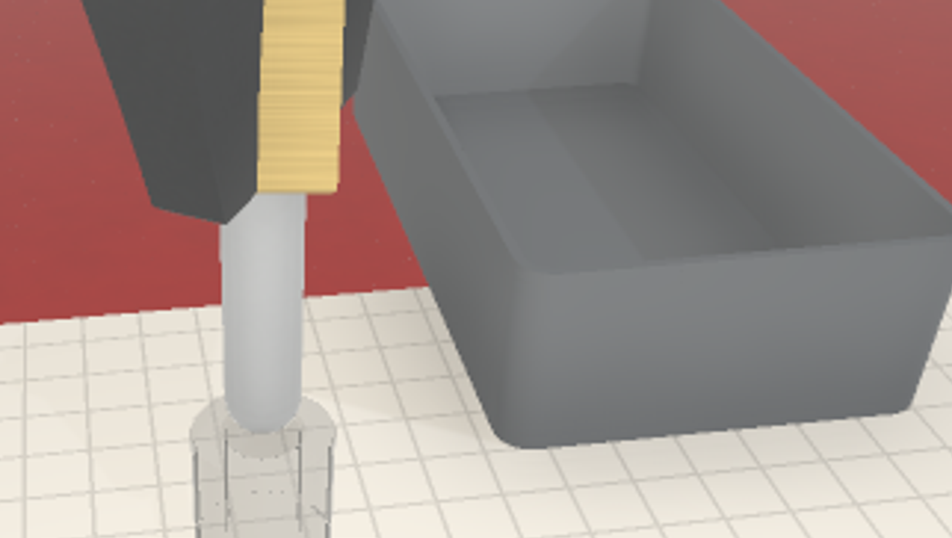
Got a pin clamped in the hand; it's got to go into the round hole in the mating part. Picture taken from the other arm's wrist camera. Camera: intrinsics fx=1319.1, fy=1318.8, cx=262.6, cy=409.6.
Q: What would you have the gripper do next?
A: It's lined up and straight, so slide it straight in.
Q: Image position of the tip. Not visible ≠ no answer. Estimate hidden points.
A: [262, 424]
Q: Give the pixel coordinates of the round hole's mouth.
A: [263, 430]
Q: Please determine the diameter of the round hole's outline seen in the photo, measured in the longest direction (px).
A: 78 px
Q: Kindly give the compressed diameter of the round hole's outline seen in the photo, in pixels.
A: 48 px
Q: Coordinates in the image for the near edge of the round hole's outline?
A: [263, 455]
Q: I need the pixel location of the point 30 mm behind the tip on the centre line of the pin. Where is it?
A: [262, 153]
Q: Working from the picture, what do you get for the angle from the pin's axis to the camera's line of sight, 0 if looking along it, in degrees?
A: 51.9°
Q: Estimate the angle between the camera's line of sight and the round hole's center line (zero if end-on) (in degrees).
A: 51.7°
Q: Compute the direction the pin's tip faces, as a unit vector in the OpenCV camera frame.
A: [0.00, 0.79, 0.61]
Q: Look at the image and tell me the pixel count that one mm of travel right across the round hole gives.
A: 9.9
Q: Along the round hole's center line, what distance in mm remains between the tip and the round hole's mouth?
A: 1 mm
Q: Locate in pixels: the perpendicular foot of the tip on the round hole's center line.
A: [263, 425]
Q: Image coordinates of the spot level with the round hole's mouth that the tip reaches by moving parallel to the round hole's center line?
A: [262, 430]
